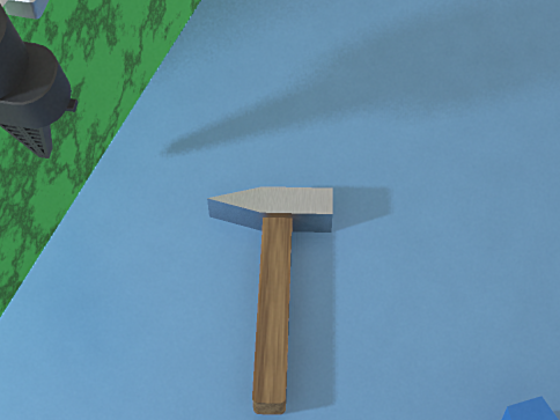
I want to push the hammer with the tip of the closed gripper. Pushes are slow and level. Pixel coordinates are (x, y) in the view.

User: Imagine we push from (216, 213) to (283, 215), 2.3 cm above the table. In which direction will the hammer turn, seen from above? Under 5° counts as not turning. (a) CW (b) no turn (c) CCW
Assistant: b
